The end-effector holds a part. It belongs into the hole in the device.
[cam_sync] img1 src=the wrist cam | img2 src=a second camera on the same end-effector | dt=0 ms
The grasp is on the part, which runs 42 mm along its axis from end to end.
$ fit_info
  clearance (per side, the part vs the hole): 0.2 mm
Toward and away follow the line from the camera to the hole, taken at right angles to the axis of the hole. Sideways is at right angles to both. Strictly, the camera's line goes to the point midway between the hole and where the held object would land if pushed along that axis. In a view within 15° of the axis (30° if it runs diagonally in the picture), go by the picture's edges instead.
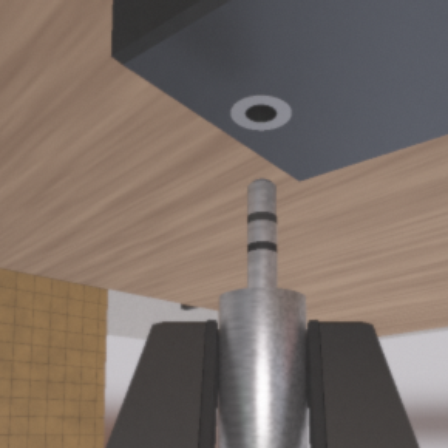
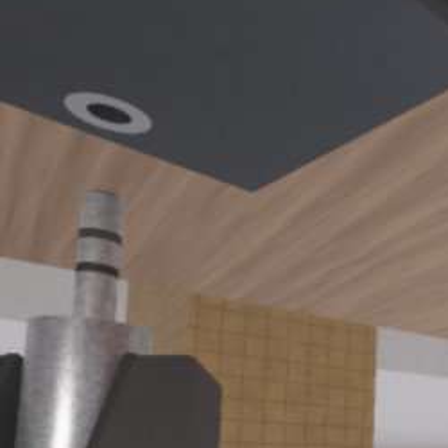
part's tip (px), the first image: (261, 183)
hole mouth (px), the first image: (261, 113)
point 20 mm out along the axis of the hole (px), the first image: (261, 275)
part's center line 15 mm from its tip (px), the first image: (262, 307)
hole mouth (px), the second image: (109, 113)
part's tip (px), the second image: (104, 194)
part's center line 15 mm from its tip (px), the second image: (92, 338)
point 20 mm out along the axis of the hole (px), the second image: (94, 301)
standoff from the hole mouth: 9 mm
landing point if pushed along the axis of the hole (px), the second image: (110, 114)
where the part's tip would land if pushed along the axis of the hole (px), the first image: (261, 113)

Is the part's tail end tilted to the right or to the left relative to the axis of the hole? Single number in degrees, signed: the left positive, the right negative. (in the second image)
0

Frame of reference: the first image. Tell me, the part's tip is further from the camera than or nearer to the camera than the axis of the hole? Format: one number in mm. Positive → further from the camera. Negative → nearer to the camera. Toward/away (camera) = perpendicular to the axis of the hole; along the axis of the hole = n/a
0

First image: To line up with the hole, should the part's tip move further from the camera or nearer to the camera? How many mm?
0 mm
